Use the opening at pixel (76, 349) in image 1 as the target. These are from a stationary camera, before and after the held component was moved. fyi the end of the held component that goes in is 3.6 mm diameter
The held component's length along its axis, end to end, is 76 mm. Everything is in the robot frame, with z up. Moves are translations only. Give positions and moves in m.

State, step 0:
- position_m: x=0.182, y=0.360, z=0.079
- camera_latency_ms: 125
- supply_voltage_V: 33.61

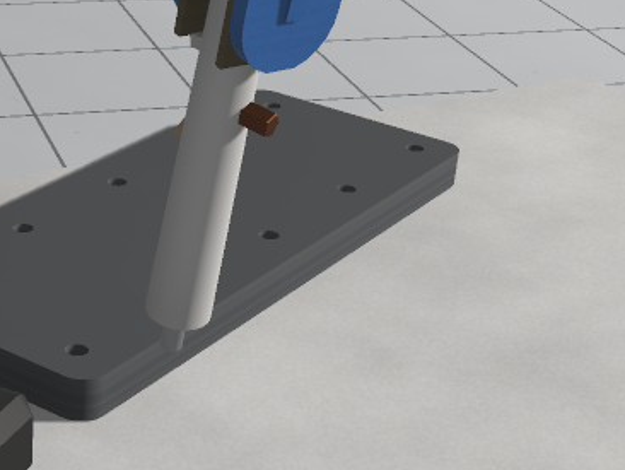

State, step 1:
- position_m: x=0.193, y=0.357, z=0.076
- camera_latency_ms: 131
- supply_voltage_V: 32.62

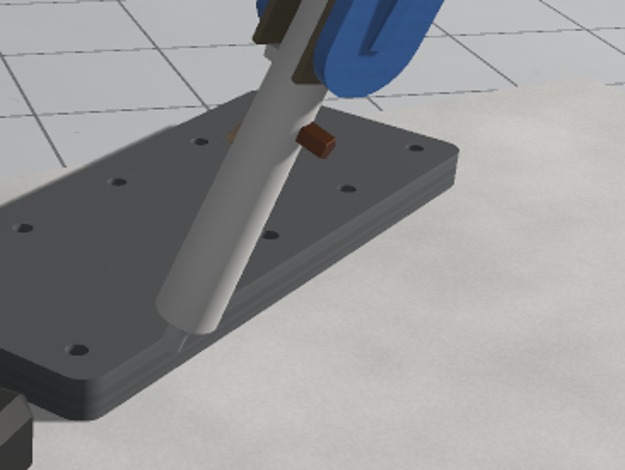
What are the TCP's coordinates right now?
x=0.193, y=0.357, z=0.076
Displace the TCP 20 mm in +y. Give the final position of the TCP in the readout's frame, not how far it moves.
x=0.193, y=0.377, z=0.076
